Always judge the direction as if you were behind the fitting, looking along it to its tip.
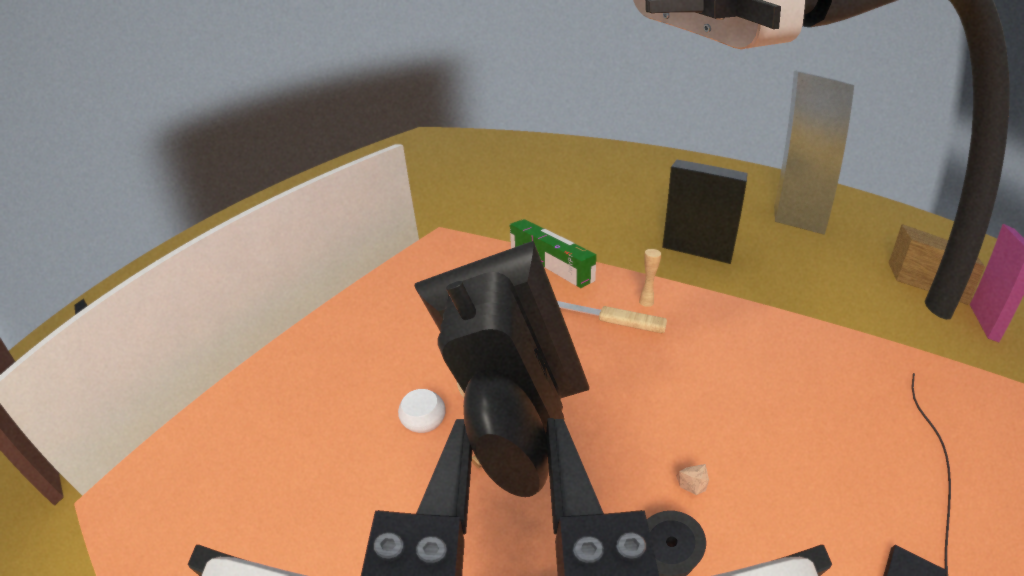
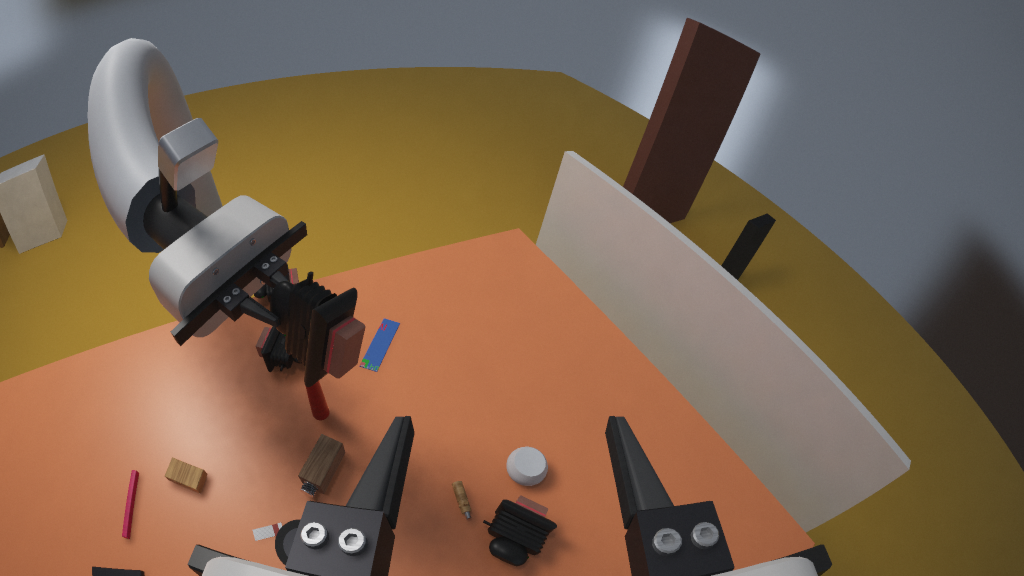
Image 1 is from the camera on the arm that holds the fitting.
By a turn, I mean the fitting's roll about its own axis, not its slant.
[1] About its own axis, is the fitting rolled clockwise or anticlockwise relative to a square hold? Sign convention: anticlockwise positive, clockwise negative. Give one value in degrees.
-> 21
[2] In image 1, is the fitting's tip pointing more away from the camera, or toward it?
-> away
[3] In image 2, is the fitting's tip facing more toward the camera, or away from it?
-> toward
